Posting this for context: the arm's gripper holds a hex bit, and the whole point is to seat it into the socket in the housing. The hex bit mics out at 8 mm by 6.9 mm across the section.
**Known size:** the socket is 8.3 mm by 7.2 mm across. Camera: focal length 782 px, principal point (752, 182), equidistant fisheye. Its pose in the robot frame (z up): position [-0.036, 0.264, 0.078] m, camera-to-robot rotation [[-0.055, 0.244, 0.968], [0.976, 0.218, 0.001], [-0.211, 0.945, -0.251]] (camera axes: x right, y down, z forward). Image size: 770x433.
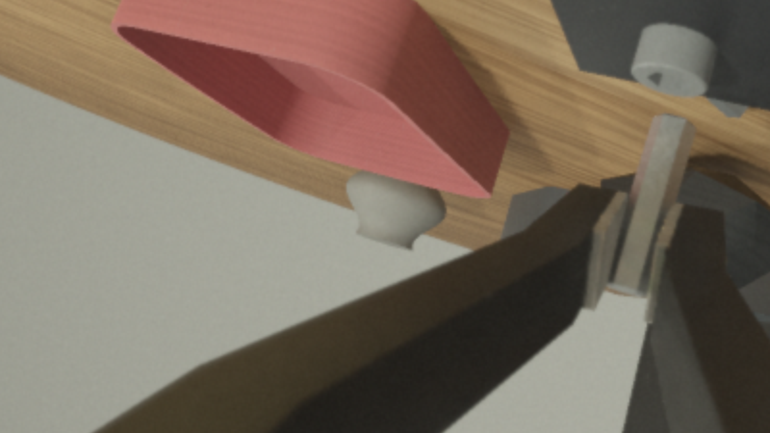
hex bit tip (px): (675, 120)
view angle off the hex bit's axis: 72.6 degrees
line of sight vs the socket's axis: 69.8 degrees
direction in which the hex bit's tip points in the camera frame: [0.25, -0.94, 0.25]
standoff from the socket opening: 6.2 mm
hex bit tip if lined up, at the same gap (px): (660, 114)
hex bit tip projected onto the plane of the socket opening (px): (683, 89)
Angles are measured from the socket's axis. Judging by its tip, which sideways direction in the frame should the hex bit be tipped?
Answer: Left
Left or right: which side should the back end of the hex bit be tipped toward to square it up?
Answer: Right
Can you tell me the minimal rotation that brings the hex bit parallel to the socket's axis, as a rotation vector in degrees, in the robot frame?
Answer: [-2, 0, 0]
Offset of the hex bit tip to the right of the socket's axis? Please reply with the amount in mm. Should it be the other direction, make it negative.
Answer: 2.9
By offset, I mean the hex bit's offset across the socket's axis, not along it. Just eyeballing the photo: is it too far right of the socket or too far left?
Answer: It's too far right.
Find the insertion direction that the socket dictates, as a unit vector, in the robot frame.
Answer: [0.00, 0.00, -1.00]
